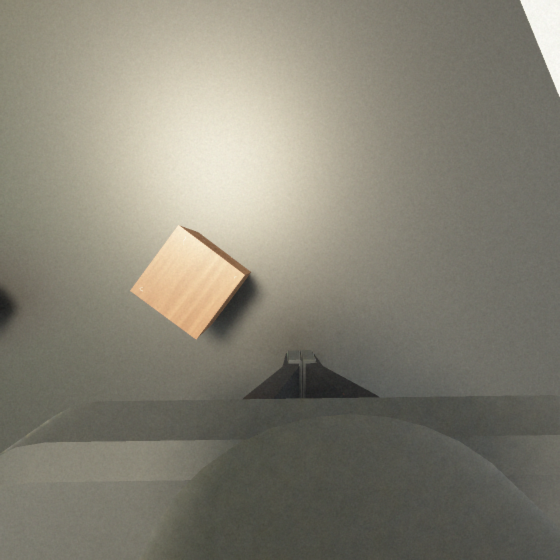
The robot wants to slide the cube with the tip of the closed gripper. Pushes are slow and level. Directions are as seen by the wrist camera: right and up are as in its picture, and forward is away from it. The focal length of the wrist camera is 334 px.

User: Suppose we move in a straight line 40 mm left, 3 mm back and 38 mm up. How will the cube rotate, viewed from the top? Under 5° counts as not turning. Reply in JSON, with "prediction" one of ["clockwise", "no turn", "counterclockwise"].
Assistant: {"prediction": "no turn"}

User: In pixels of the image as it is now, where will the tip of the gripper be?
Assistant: (217, 296)
